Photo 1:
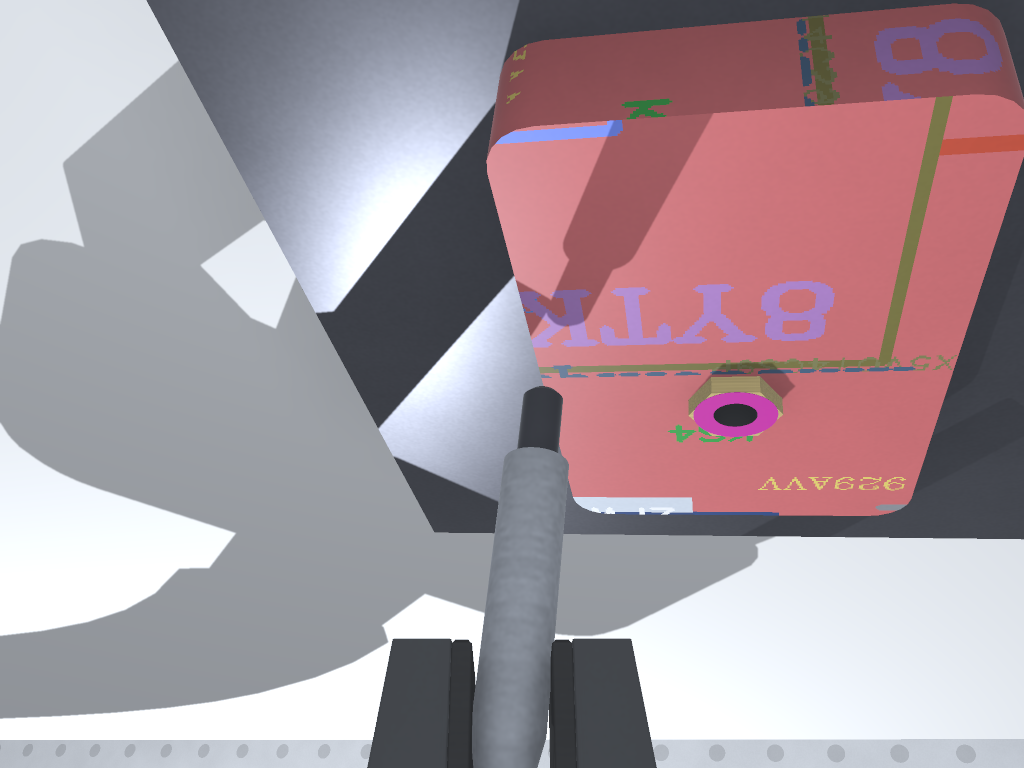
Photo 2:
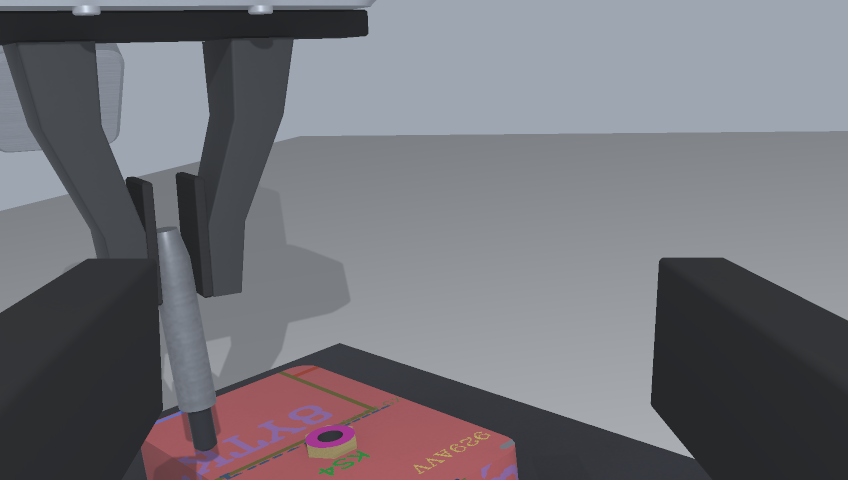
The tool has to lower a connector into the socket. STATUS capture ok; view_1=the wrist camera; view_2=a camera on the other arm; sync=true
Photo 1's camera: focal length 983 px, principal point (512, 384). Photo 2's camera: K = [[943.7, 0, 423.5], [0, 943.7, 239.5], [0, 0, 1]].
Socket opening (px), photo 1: (735, 415)
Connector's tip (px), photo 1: (543, 393)
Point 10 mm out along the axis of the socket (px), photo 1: (737, 475)
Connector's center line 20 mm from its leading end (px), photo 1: (529, 525)
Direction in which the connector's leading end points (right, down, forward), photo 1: [0.10, -0.83, 0.55]
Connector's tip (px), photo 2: (206, 447)
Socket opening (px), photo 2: (330, 436)
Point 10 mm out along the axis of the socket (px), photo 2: (324, 397)
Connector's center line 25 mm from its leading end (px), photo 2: (186, 347)
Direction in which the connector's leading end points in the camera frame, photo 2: [0.12, 0.96, 0.25]
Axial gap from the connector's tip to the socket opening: 4.1 mm
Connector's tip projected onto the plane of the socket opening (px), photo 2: (209, 463)
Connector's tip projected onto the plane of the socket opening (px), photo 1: (545, 369)
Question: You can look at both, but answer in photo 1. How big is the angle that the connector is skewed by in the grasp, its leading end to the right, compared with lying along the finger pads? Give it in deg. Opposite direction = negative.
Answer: 6
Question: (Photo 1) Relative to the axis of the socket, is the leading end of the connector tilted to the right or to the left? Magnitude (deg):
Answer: Right, 1 degree
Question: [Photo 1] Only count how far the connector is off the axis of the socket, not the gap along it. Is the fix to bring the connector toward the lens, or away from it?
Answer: Away from the lens, 10.4 mm.
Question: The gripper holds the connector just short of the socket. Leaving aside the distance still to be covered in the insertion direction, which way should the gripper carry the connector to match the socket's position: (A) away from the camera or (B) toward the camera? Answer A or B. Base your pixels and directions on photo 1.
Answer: A
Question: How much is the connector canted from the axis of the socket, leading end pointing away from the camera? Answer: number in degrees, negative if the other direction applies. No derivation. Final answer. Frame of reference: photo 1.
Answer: 0
